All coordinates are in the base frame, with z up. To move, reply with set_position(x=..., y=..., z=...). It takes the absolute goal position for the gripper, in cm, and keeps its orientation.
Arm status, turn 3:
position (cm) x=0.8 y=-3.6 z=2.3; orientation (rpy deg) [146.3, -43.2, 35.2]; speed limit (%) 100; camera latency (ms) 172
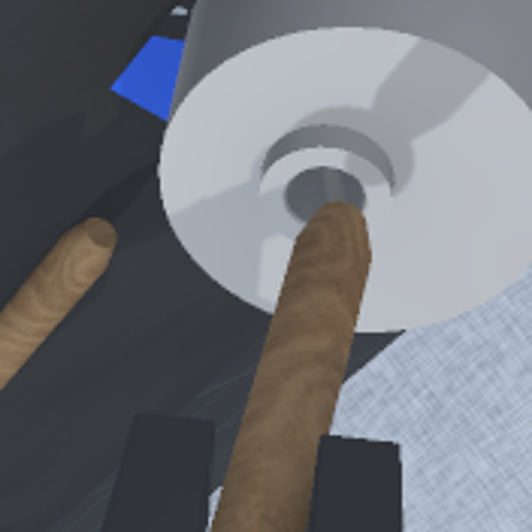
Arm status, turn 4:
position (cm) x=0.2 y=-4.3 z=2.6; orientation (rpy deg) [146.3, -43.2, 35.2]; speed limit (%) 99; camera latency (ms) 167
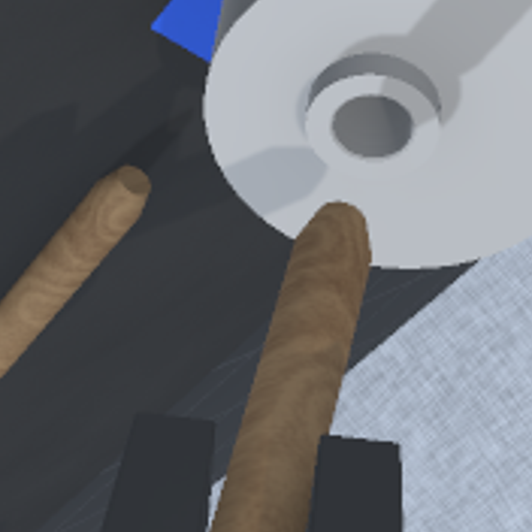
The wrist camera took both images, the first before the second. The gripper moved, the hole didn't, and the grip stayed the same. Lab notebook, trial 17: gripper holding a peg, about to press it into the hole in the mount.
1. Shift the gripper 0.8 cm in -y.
set_position(x=0.2, y=-5.1, z=2.6)
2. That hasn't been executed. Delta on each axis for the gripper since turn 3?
x=-0.6 y=-0.7 z=0.3
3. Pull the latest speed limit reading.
99%
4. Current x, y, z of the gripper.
x=0.2 y=-4.3 z=2.6
